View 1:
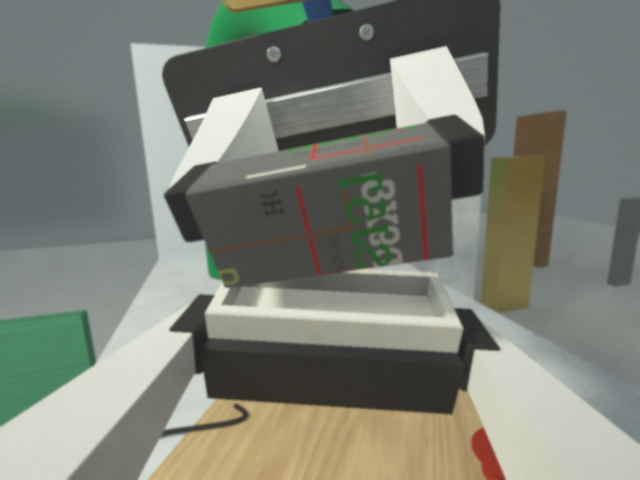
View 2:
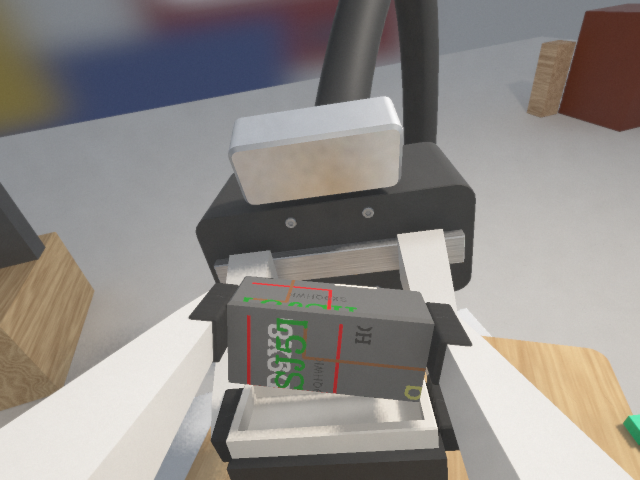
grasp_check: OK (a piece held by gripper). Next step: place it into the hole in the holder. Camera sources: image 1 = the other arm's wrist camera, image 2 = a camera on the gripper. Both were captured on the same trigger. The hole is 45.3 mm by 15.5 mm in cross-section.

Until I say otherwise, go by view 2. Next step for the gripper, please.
Swing the piece's back end 14° left and 3° to the near side, pivoting on its leading end. Then push it straight in.
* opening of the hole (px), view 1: (333, 290)
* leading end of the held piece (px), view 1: (334, 255)
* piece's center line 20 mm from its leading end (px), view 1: (314, 163)
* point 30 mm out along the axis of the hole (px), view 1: (339, 151)
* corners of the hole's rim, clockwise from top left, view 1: (240, 267), (430, 276), (447, 317), (220, 305)
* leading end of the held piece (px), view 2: (324, 373)
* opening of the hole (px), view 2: (329, 399)
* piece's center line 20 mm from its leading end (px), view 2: (330, 302)
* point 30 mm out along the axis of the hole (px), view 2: (309, 301)
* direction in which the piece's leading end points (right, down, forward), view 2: [-0.07, 0.95, 0.32]
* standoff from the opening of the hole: 0.0086 m
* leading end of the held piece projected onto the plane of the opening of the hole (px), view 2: (329, 399)
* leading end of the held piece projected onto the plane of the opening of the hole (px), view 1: (333, 290)
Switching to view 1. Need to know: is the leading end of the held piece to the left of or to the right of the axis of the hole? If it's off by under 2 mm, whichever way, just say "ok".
ok
